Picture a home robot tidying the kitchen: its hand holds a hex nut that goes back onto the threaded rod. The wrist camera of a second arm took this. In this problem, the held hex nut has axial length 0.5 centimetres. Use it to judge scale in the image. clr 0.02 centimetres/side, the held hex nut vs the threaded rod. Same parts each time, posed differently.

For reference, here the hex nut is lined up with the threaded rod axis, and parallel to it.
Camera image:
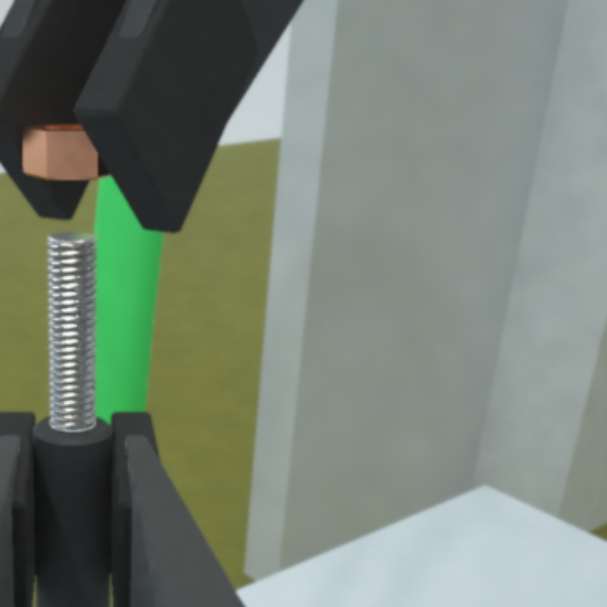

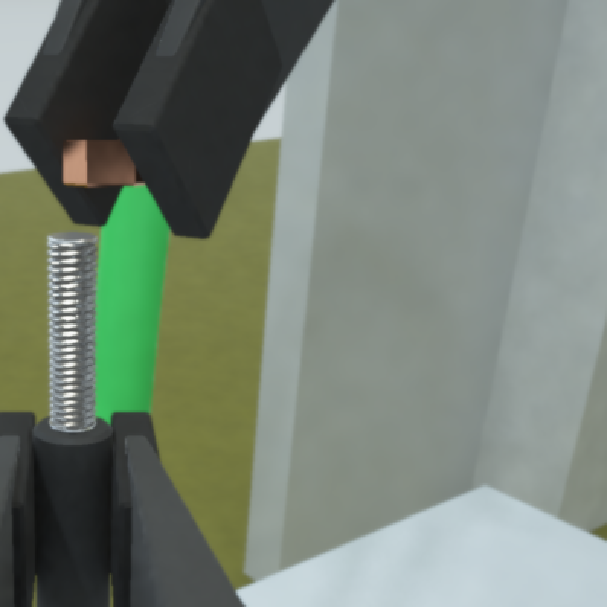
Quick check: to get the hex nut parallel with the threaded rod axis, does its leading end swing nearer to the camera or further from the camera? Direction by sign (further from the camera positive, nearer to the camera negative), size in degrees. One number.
5
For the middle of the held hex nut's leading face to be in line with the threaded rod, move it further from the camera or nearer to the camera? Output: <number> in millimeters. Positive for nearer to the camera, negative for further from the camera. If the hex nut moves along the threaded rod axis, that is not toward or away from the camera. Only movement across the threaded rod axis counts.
6
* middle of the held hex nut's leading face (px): [109, 184]
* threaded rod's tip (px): [72, 236]
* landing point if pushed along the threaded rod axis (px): [109, 226]
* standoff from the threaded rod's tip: 5 mm

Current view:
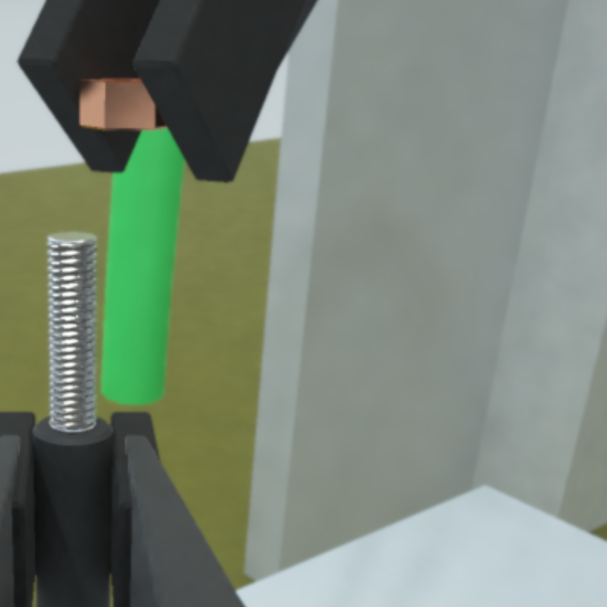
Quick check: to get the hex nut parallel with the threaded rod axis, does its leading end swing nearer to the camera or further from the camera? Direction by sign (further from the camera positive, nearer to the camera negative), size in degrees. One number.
0
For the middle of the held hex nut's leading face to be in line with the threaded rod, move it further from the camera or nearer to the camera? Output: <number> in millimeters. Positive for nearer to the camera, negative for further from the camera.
5
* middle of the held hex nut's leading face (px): [127, 127]
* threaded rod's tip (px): [72, 236]
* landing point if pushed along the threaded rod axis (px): [125, 229]
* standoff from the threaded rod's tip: 12 mm

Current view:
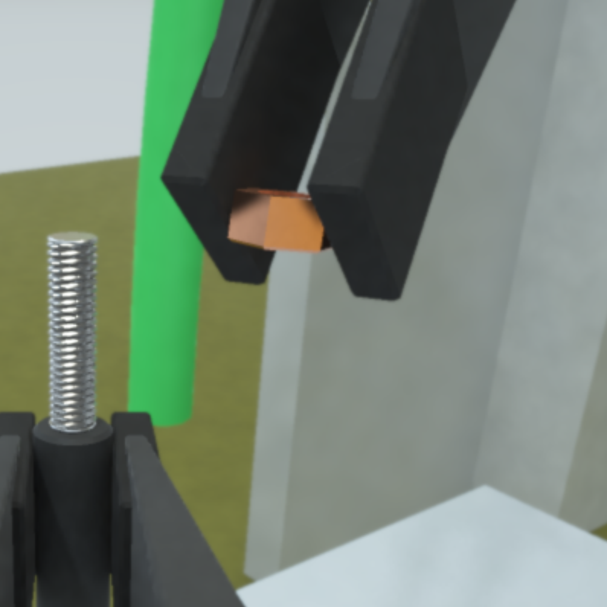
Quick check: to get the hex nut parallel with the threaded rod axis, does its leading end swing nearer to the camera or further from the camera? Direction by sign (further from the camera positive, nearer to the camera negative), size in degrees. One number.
4
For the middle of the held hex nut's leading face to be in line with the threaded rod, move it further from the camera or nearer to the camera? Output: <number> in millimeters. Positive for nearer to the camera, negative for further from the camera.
-11
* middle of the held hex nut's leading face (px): [281, 245]
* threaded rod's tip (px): [72, 236]
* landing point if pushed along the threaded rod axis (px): [280, 260]
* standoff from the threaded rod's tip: 2 mm

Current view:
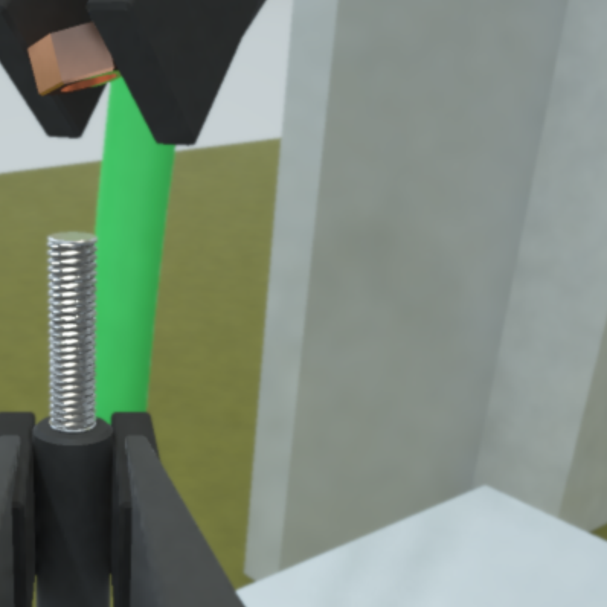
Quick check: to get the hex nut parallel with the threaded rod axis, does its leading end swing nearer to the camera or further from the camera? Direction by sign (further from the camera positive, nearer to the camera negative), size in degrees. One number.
9
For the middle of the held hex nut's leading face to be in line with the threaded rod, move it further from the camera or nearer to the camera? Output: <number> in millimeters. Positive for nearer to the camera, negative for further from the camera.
-1
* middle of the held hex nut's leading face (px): [89, 82]
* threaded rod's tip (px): [72, 236]
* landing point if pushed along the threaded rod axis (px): [88, 237]
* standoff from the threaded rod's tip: 17 mm

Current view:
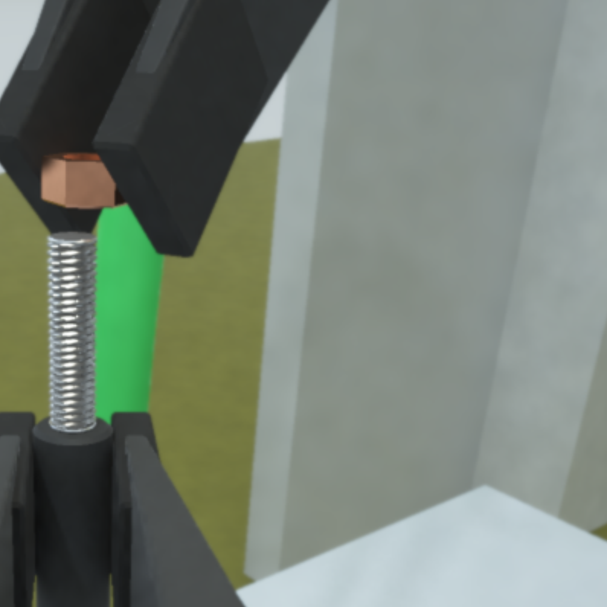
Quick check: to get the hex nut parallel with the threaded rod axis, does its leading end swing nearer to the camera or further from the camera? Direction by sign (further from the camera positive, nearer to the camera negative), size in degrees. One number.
0
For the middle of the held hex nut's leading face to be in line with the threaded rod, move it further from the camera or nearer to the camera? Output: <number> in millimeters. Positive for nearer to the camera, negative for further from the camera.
3
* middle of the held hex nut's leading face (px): [89, 202]
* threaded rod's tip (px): [72, 236]
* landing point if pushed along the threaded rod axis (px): [88, 231]
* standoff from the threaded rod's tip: 3 mm

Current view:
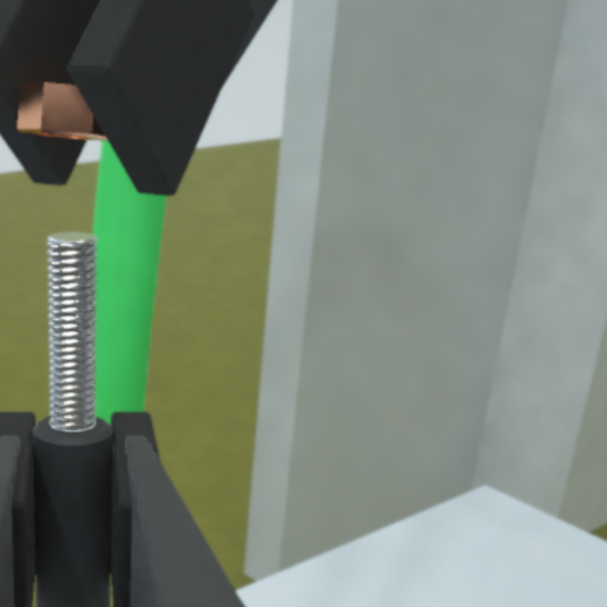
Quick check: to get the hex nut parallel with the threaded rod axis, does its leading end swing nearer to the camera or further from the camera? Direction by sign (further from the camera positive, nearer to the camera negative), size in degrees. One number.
8
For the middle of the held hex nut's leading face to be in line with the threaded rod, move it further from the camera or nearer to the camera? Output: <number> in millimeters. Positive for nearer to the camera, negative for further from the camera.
1
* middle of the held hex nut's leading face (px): [66, 136]
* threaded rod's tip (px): [72, 236]
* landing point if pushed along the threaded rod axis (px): [66, 234]
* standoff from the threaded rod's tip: 11 mm
